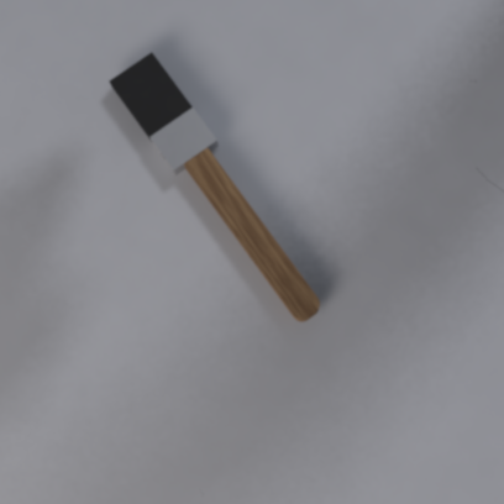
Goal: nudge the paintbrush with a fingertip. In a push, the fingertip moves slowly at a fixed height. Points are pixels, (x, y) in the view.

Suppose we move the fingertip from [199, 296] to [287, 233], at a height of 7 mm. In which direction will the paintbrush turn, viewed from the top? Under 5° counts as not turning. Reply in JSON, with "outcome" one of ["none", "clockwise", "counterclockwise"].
{"outcome": "counterclockwise"}
